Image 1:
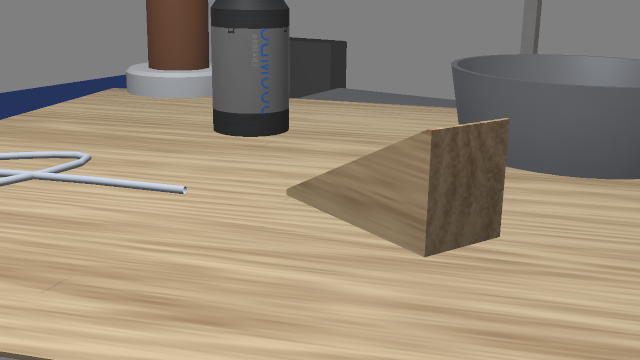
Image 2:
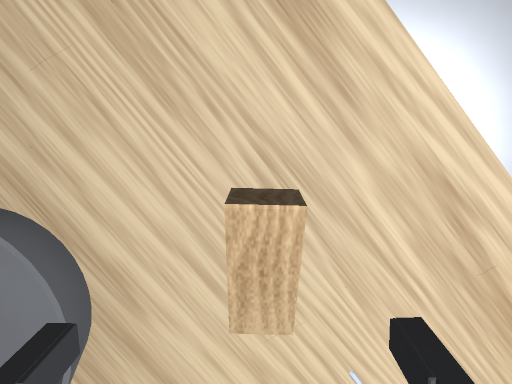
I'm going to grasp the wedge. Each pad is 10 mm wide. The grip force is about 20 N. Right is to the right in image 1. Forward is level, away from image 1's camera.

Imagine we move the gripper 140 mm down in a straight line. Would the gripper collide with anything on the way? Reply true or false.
true
